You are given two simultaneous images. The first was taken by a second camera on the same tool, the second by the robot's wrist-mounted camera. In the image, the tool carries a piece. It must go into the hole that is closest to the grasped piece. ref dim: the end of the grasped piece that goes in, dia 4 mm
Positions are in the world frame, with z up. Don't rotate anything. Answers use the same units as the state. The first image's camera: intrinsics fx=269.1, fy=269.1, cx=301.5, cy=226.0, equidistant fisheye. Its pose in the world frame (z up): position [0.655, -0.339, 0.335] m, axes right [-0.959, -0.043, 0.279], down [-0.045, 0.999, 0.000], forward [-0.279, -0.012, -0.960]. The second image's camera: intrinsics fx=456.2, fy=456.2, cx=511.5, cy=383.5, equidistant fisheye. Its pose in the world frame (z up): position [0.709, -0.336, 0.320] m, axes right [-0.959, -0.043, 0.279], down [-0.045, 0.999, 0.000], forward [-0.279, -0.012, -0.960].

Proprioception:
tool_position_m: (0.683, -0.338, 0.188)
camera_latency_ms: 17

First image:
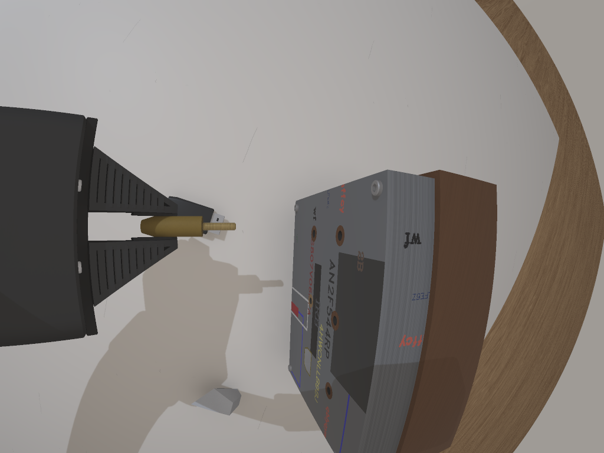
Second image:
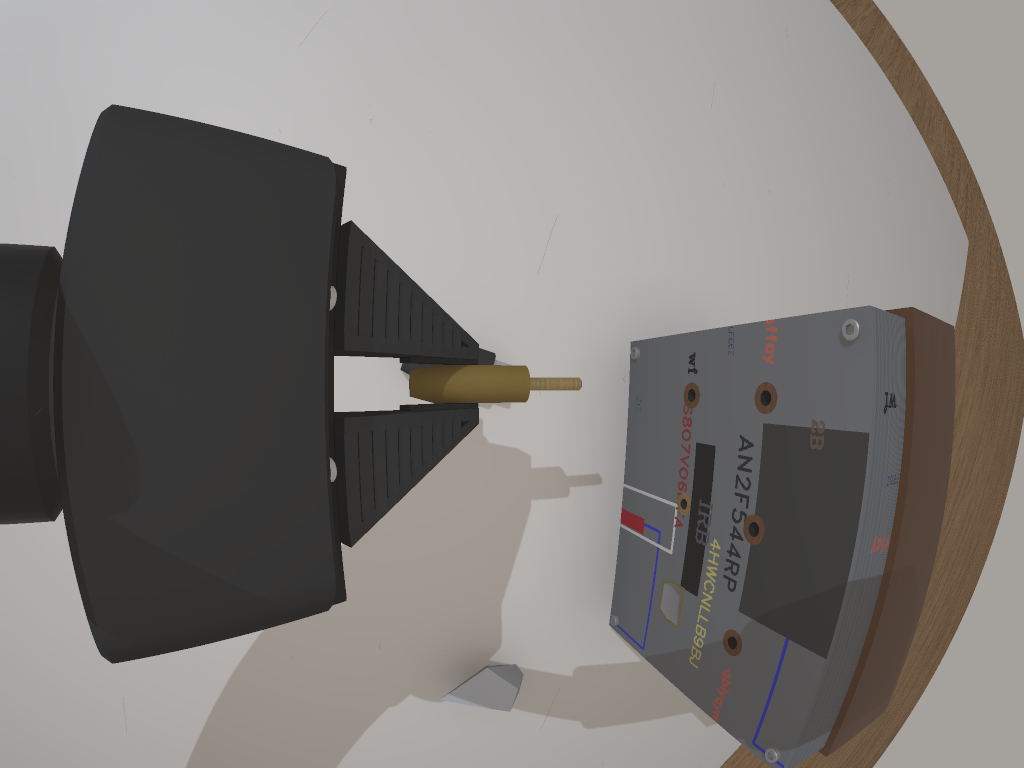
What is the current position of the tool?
(0.683, -0.338, 0.188)
